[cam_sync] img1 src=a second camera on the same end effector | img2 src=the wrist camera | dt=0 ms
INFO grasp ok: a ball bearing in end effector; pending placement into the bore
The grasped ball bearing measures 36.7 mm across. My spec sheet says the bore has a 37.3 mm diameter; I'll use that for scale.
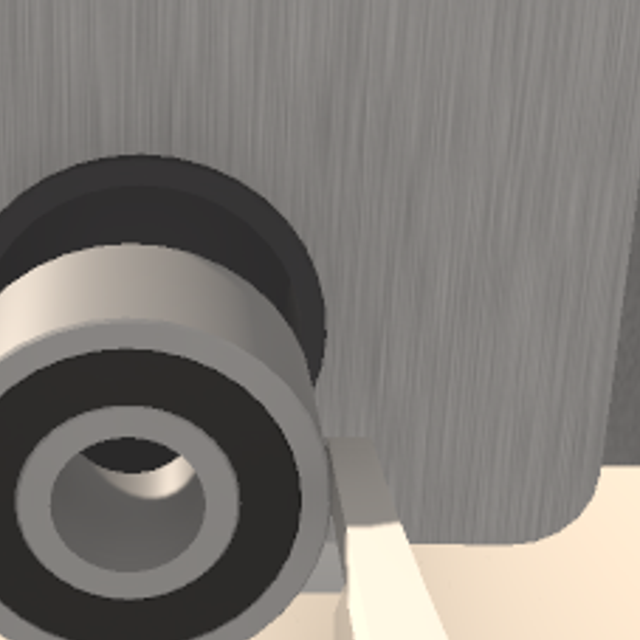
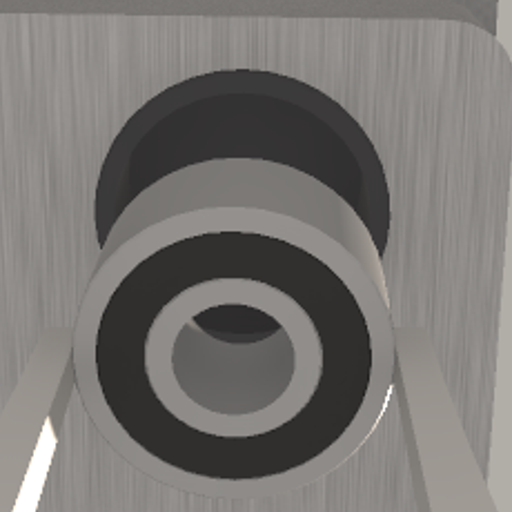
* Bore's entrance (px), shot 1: [140, 336]
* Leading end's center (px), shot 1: [131, 413]
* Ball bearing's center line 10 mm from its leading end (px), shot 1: [129, 464]
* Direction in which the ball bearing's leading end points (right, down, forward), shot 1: [-0.01, -0.33, 0.94]
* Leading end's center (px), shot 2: [239, 294]
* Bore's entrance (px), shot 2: [242, 217]
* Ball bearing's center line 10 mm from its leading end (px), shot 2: [236, 330]
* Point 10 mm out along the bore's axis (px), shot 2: [240, 242]
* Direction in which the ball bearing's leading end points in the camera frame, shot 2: [0.01, -0.28, 0.96]
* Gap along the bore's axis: 22.0 mm
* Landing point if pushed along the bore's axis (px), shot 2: [244, 231]
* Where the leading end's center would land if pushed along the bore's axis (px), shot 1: [137, 318]
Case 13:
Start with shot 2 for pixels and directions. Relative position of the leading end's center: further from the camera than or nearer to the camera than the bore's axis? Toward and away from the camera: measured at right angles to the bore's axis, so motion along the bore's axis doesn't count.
Further
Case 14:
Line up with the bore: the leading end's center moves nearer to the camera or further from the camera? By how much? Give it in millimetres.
Nearer, 2.3 mm
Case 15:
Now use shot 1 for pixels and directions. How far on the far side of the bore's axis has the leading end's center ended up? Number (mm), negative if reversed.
-2.3
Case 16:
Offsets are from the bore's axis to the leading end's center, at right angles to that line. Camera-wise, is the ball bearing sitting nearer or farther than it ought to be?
nearer
